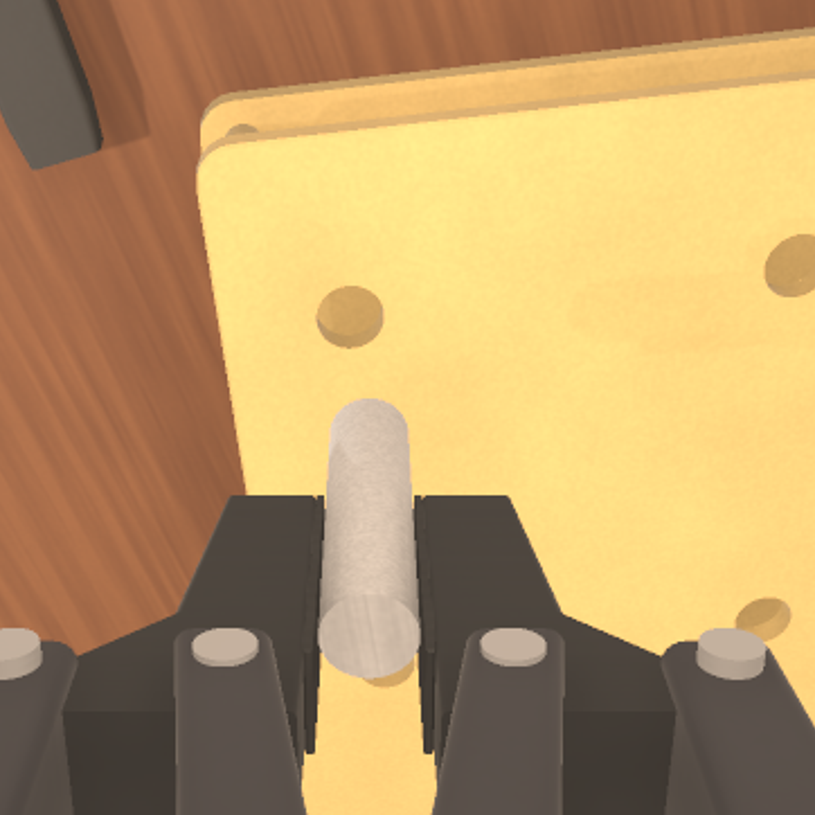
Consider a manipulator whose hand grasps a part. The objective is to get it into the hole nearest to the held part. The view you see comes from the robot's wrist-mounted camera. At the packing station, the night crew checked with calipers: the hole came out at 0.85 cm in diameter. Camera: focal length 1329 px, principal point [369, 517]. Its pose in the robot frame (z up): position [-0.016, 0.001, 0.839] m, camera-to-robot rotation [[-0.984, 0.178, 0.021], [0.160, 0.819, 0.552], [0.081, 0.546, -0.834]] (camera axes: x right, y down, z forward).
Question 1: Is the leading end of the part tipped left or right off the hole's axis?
Right

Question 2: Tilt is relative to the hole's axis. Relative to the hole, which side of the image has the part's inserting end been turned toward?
Right

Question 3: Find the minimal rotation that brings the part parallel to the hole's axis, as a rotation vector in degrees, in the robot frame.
[-4, -4, 0]

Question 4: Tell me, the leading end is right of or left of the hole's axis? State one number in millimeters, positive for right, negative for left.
0.0

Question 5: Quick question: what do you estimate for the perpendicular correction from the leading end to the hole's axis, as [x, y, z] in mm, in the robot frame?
[0.0, 0.6, 0.0]

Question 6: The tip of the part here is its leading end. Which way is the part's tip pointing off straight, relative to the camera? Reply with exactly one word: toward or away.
away

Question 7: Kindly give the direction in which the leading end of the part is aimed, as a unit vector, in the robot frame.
[-0.07, 0.07, -0.99]
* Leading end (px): [369, 434]
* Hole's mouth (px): [350, 317]
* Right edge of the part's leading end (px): [408, 428]
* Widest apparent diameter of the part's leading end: 79 px
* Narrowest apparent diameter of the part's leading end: 70 px
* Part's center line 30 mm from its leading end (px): [369, 588]
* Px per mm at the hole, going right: 8.0
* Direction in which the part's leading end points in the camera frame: [0.00, -0.50, 0.87]
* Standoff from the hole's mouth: 30.6 mm
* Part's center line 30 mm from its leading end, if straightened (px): [397, 605]
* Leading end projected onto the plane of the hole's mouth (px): [349, 313]
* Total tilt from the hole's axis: 6°
